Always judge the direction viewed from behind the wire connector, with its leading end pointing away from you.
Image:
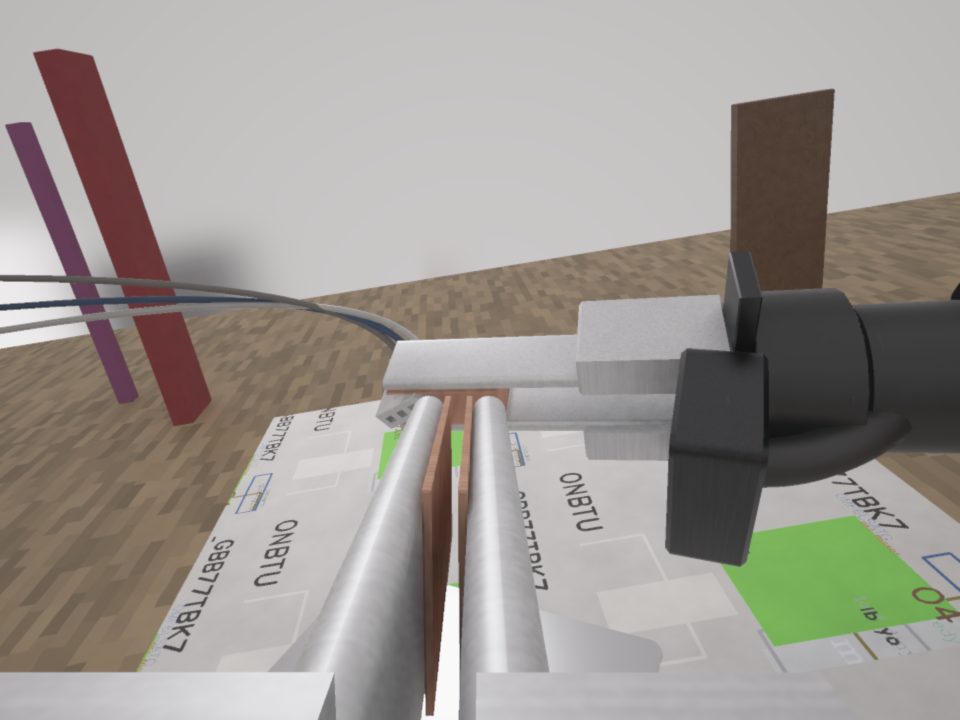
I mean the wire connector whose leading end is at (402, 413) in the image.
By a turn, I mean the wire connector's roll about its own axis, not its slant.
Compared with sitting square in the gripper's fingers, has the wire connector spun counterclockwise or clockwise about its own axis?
clockwise
